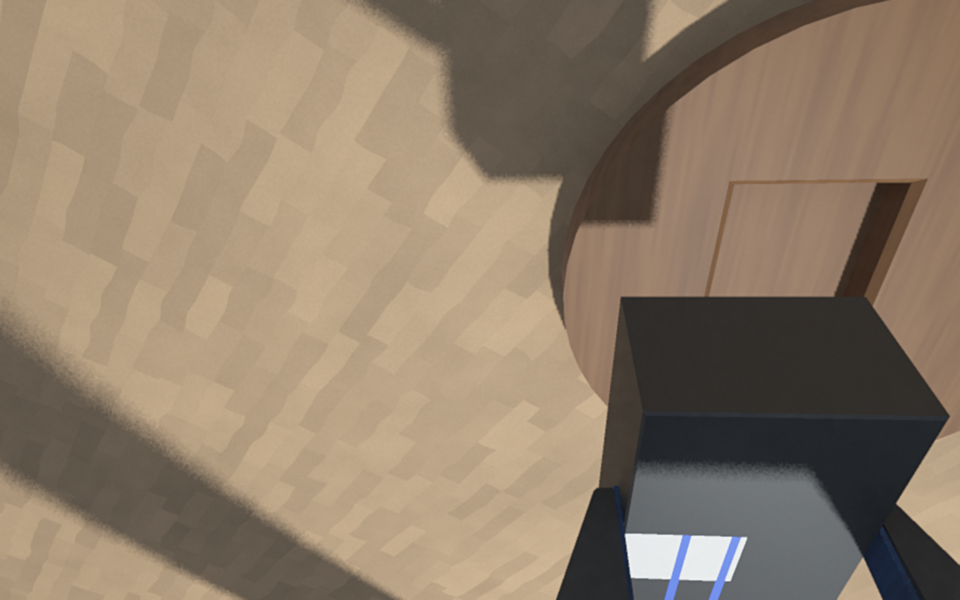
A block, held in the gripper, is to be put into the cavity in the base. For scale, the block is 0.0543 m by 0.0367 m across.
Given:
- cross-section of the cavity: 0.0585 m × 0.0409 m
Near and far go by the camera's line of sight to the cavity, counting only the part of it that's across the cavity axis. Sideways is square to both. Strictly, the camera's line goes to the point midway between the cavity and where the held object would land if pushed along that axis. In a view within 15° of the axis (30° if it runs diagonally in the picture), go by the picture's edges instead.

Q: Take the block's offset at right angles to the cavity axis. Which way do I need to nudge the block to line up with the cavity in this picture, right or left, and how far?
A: Right, 25.9 mm
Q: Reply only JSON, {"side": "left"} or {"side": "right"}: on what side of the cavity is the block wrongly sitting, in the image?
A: {"side": "left"}
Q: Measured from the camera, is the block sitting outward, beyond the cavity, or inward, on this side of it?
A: Inward
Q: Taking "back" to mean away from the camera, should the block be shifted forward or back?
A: back
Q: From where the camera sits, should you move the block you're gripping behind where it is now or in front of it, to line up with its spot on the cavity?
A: Behind
